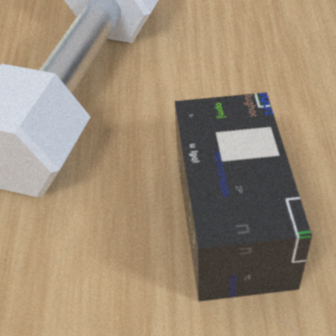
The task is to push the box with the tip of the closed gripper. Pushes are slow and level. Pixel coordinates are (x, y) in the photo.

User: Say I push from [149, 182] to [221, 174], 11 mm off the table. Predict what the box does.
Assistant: It slides, and turns clockwise by about 30° (seen from above).
